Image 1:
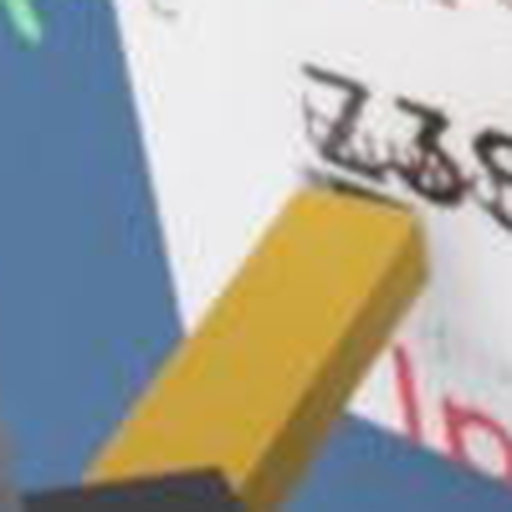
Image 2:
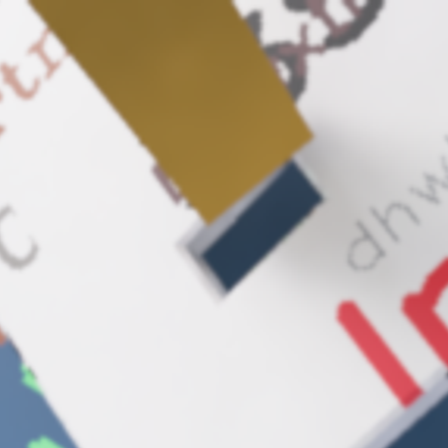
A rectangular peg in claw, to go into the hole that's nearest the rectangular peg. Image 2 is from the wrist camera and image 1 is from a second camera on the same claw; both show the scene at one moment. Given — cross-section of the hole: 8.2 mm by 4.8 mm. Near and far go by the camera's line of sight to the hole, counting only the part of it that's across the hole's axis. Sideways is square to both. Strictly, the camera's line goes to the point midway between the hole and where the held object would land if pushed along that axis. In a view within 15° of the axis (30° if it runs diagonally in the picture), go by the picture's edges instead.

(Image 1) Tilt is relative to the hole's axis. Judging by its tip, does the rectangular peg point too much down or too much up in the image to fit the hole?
up
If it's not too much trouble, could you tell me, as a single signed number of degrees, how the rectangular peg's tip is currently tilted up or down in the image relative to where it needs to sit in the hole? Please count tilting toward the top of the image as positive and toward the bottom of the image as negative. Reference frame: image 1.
+8°
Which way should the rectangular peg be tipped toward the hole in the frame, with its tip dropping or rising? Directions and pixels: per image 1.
dropping
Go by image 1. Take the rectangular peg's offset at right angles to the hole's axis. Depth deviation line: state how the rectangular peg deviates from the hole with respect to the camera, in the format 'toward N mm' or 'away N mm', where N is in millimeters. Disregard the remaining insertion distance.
toward 2.9 mm
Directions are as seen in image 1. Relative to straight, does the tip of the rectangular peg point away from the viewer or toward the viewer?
away
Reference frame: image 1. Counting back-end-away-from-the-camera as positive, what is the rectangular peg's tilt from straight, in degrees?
-7 degrees
